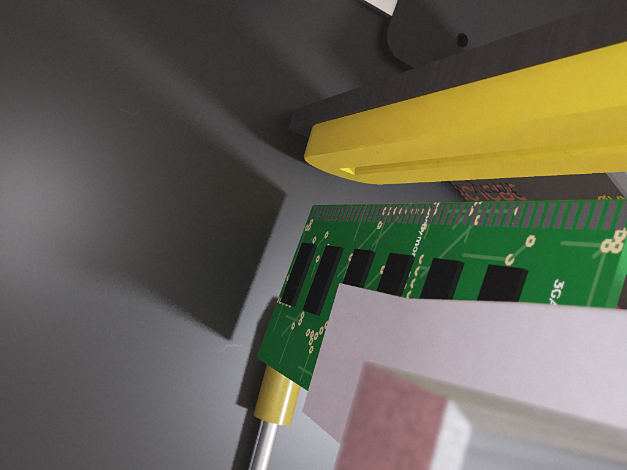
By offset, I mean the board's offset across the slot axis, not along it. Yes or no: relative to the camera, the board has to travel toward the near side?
Yes

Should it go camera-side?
Yes.

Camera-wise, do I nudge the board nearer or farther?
nearer

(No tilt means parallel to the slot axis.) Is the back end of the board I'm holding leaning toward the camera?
Yes.

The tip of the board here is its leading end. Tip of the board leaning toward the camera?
No

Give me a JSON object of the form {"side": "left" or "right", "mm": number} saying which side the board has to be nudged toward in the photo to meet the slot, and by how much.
{"side": "right", "mm": 7.1}

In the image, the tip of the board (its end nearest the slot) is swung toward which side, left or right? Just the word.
right
